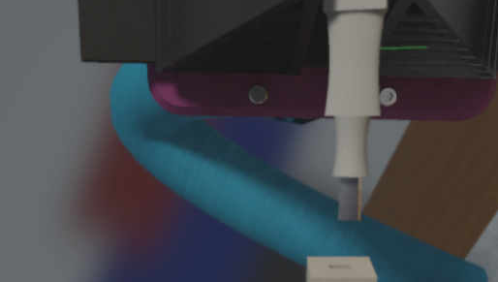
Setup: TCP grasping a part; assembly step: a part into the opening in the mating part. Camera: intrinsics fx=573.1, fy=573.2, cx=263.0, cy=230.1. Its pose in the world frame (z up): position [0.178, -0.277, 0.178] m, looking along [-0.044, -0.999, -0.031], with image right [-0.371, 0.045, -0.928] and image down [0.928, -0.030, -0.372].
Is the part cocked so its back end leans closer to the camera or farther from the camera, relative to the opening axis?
Farther
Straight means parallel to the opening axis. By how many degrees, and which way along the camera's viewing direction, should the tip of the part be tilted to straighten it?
10° away from the camera
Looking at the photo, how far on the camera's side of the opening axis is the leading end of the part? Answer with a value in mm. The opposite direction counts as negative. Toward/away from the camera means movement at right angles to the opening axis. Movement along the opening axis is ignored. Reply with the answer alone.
-1
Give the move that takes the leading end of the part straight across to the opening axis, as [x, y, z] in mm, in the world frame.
[0.7, 0.7, 1.0]
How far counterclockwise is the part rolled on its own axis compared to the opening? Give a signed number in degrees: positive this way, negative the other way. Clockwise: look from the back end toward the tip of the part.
-15
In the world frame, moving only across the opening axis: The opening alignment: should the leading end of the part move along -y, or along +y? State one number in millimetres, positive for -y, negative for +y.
-1
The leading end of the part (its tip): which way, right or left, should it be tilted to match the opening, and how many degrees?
Left, 2°
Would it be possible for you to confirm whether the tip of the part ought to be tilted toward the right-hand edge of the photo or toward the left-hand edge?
It ought to be tilted toward the left-hand edge.
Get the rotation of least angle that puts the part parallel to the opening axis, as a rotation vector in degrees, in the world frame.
[-4, 0, -10]
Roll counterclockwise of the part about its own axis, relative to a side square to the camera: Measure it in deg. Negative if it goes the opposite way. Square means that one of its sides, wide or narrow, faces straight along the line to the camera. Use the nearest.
-6
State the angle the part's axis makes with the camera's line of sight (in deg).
80°
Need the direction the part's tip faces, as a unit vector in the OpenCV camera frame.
[0.00, 0.98, 0.20]
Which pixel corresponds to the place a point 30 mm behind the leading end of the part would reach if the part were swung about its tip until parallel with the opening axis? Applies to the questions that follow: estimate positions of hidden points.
(359,50)
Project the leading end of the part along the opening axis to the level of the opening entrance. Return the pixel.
(346,264)
